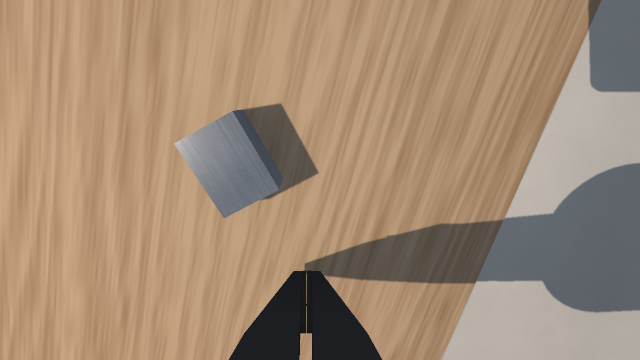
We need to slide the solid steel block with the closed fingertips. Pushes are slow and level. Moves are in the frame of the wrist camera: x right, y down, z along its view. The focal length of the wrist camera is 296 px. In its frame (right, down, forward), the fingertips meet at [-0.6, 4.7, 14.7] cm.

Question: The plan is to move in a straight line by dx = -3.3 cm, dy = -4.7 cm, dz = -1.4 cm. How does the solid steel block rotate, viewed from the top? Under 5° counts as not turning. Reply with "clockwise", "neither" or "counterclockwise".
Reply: clockwise

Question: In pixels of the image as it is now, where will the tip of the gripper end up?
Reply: [232, 180]

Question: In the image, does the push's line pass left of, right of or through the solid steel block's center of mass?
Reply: Left of it
